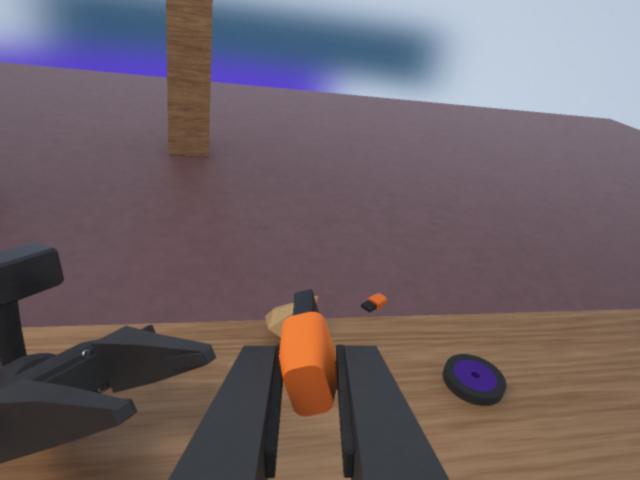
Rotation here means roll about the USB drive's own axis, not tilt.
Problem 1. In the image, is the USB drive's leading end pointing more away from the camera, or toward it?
away
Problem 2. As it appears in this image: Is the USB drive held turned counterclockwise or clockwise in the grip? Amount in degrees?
counterclockwise, 15°
